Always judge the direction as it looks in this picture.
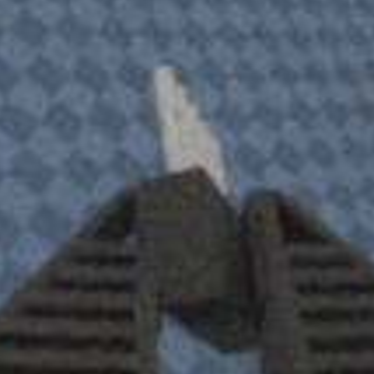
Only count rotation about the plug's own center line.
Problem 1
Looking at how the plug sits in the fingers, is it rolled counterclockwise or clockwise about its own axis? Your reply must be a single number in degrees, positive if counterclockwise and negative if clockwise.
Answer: 18
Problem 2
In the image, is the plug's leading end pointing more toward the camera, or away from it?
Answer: away
